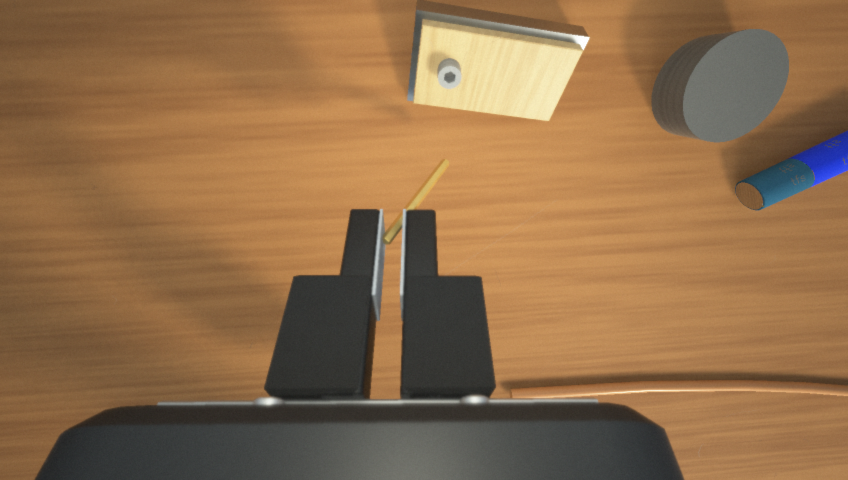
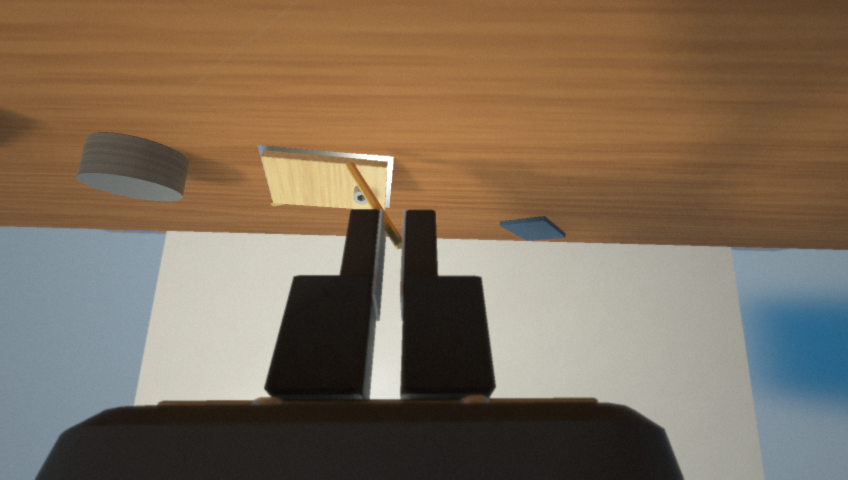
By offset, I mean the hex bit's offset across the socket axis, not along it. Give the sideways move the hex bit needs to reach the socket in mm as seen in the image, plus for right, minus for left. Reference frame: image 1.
+2.5 mm

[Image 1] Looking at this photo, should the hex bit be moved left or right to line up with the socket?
It should be moved right.

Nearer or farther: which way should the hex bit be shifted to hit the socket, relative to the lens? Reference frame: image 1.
Nearer

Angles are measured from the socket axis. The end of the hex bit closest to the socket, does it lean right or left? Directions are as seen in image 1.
It leans right.

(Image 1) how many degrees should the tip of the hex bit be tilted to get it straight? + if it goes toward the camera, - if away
+6°

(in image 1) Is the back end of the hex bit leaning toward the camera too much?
Yes
